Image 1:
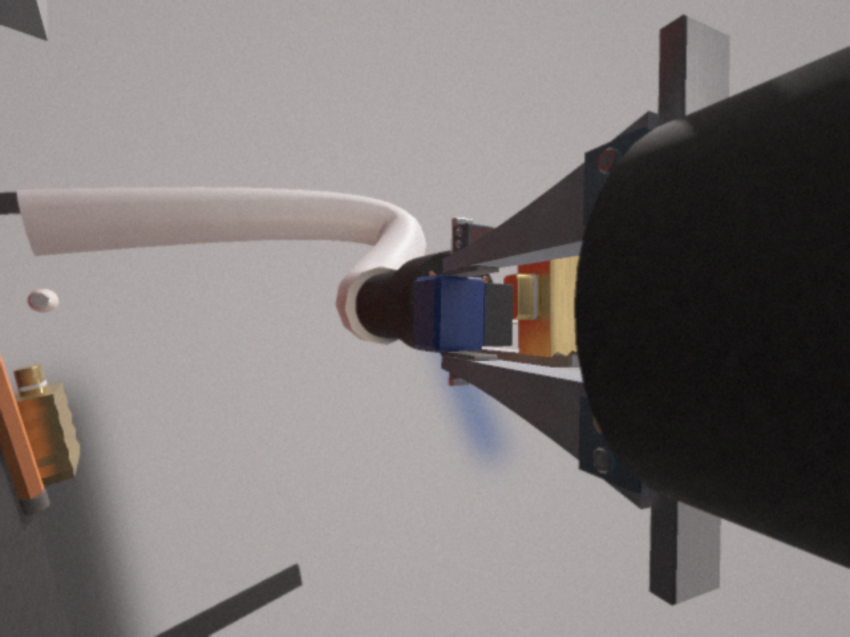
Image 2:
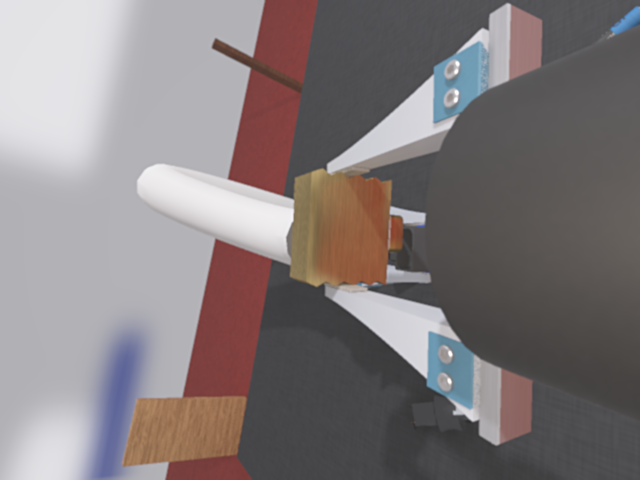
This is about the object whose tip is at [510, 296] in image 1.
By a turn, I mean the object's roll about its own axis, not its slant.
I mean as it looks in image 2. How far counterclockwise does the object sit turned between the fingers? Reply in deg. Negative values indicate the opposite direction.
0
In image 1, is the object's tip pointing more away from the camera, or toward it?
toward
